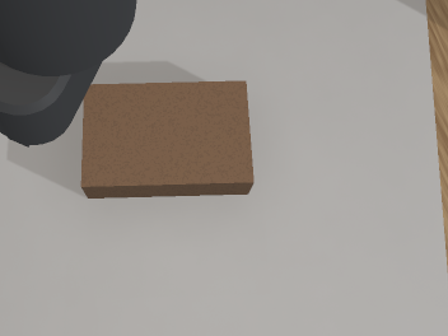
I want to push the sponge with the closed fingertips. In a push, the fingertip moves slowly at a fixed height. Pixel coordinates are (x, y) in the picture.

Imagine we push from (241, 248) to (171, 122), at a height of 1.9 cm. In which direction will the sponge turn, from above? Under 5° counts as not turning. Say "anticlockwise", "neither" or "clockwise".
anticlockwise
